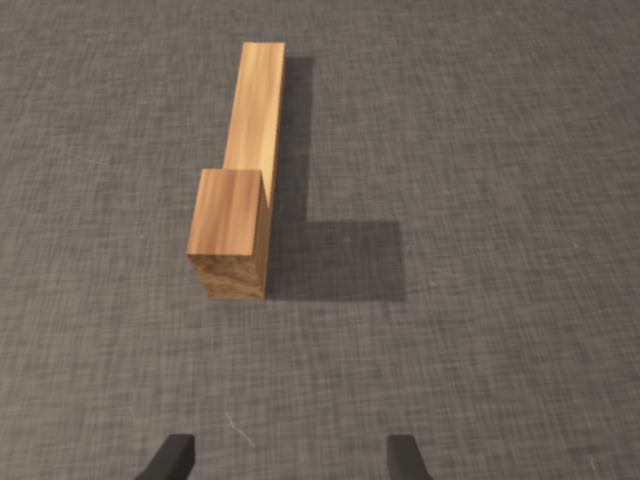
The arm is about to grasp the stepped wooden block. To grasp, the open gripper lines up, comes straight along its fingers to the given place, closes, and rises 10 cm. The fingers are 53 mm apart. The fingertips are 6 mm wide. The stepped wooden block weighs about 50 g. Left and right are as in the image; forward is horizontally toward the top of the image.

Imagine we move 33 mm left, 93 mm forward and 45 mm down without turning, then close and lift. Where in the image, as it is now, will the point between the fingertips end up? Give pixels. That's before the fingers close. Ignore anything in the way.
(233, 244)

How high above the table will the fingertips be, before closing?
13 mm

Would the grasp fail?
No.
